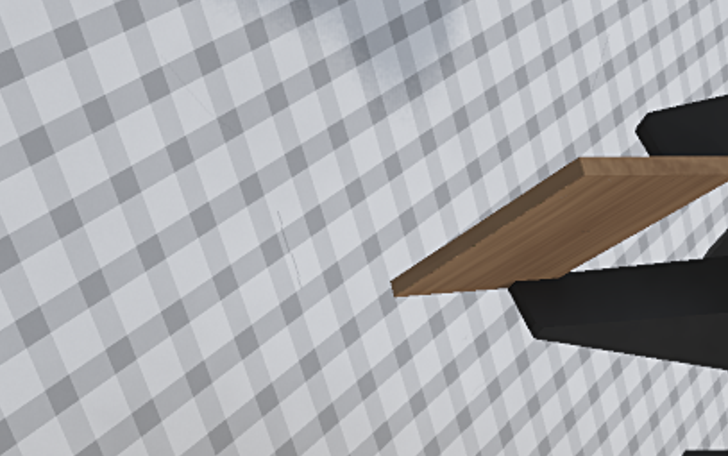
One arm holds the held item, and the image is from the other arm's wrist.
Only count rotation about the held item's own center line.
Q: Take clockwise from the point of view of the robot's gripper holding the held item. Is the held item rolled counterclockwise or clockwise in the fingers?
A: counterclockwise
